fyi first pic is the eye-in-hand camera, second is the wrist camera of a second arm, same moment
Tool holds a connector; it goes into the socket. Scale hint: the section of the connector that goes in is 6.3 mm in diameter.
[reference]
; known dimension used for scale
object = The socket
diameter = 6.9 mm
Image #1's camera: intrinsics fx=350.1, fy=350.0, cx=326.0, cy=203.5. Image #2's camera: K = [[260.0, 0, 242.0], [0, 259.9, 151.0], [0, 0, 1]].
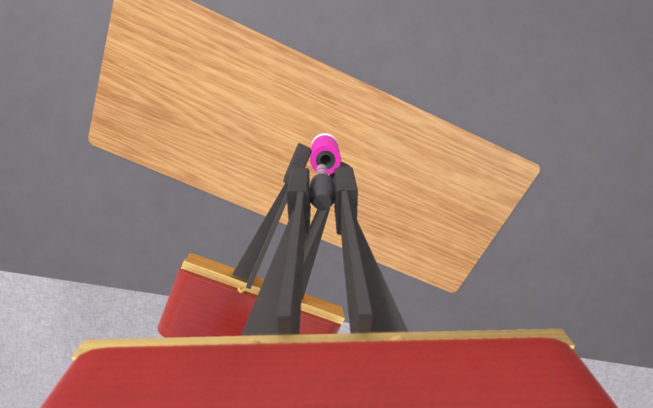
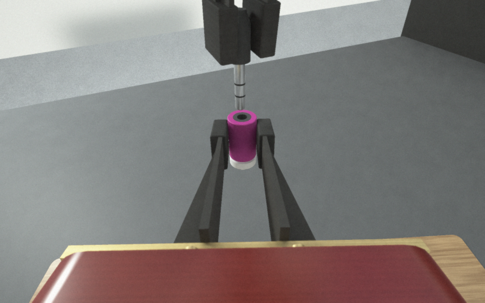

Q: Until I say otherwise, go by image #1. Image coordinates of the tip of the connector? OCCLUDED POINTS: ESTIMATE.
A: (321, 168)

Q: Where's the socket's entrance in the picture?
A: (325, 160)

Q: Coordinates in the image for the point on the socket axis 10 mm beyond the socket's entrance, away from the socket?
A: (325, 164)

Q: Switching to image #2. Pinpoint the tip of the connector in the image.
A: (240, 108)

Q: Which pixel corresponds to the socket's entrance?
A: (242, 116)

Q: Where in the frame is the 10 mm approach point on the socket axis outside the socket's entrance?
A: (241, 103)

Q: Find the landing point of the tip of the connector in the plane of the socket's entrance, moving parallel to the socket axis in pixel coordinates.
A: (240, 120)

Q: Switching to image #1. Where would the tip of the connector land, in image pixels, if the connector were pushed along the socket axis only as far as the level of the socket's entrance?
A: (321, 165)

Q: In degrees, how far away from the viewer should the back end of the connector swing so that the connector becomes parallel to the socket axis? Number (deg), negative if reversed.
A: 0.0

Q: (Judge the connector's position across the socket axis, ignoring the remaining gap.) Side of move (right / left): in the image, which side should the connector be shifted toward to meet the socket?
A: Right

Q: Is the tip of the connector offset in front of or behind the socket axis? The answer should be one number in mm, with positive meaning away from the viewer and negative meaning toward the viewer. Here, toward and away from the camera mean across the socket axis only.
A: 3.0

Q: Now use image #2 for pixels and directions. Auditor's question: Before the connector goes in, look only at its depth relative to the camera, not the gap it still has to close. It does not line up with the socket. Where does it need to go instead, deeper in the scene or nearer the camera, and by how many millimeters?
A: Deeper in the scene, 3.8 mm
